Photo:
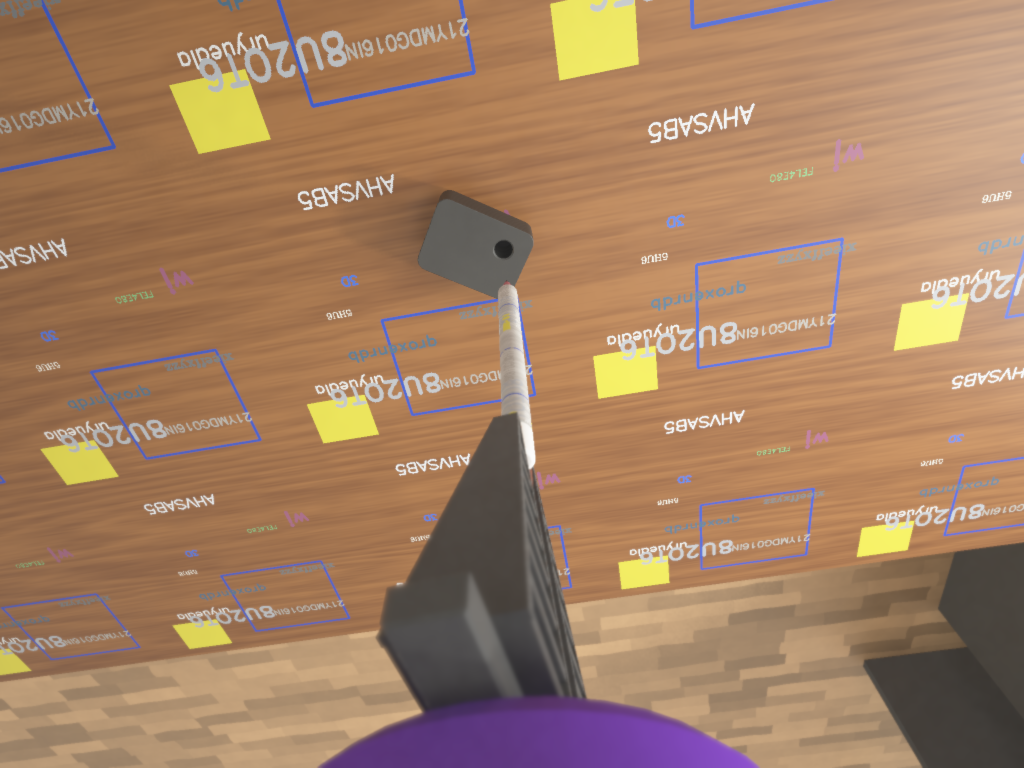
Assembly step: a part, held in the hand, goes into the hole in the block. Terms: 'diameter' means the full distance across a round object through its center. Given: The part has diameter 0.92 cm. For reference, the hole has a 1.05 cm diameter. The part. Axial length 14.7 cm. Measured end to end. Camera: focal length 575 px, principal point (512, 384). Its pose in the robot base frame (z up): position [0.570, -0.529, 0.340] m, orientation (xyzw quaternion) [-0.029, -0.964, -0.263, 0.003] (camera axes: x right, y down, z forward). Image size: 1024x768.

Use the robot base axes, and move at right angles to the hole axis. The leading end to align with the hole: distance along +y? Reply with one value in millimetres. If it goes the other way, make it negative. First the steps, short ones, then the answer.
Move right ≈ -1.1 mm, along [-1.00, 0.03, 0.00]
Move to the far side ≈ -3.9 mm, along [0.03, 1.00, 0.00]
y: -1.1 × 0.03 + -3.9 × 1.0 = -3.9 mm
=> -3.9

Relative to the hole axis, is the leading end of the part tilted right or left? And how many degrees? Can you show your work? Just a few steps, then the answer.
Leading end at (506, 281)
50 mm back along its center line: (509, 321)
If it were straight, that would be at (508, 322)
The difference has a component of 1.3 px right
At about 2.32 px/mm, that's 1.3 / 2.32 = 0.6 mm
Its tail end leans asin(0.6 / 50) = 1° that way, so its leading end points left
=> Left, 1°

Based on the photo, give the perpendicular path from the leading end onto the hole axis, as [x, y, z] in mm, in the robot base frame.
[1.0, -3.9, 0.0]

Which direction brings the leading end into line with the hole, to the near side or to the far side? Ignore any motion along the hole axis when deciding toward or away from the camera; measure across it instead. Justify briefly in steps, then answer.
Leading end at (506, 281), hole at (503, 249)
Gap along the axis ≈ 39.0 mm
Pushed straight in, it lands at (505, 256)
Its miss has a component of 6.8 px to the far side
Scale that way ≈ 1.73 px/mm
Offset = 6.8 / 1.73 = 3.9 mm
=> Near side

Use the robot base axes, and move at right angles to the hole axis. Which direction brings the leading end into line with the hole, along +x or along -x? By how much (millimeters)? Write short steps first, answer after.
Move right ≈ -1.1 mm, along [-1.00, 0.03, 0.00]
Move to the far side ≈ -3.9 mm, along [0.03, 1.00, 0.00]
x: -1.1 × -1.0 + -3.9 × 0.03 = 1.0 mm
=> +x, 1.0 mm

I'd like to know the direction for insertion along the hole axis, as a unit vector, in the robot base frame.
[0.00, 0.00, -1.00]

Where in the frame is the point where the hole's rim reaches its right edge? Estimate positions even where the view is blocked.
(512, 249)

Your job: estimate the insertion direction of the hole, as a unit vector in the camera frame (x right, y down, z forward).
[-0.02, -0.51, 0.86]

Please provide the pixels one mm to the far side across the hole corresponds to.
1.7

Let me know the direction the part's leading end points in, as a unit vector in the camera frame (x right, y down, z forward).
[-0.03, -0.51, 0.86]

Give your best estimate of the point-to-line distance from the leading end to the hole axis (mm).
4.1 mm
